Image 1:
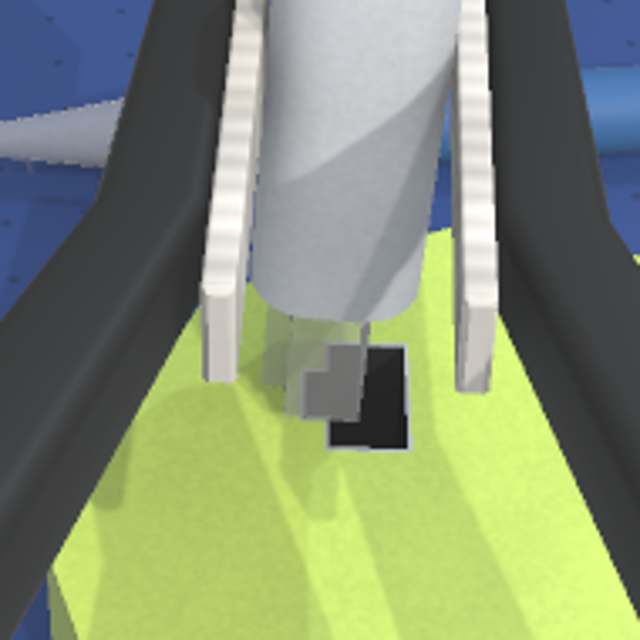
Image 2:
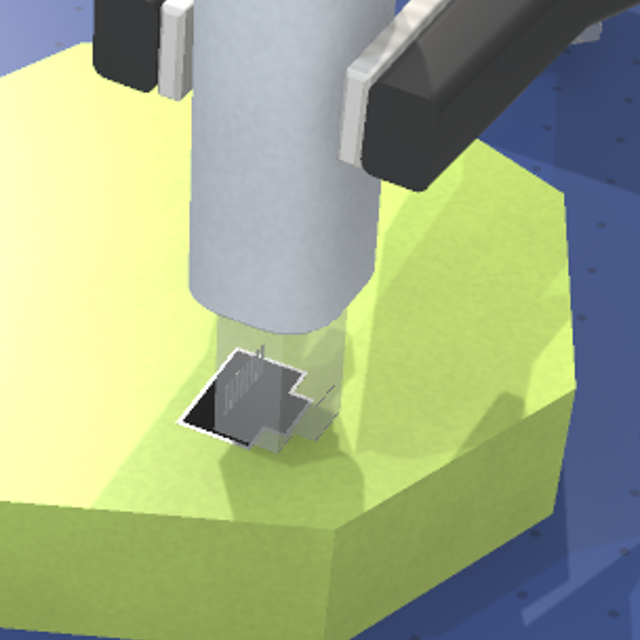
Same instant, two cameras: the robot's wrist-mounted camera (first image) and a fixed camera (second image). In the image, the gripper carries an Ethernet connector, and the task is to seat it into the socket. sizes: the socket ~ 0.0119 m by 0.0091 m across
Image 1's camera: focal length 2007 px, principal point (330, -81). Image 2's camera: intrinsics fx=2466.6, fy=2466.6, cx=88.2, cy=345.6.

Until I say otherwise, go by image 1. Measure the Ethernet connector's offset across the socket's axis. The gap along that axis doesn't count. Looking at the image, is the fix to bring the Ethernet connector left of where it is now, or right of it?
The fix is to bring it right.
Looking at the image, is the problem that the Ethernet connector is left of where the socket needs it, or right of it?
It's left of it.
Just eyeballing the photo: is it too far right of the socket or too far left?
It's too far left.
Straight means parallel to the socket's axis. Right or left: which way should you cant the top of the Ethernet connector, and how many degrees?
Left, 2 degrees
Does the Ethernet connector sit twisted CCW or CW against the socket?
It sits twisted 2° CW.
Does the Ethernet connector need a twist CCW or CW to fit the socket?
It needs a 2° twist CCW.
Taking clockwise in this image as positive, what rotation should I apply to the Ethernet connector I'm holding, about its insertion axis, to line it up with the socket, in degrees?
-2°
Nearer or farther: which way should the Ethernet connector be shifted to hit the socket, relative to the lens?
Nearer
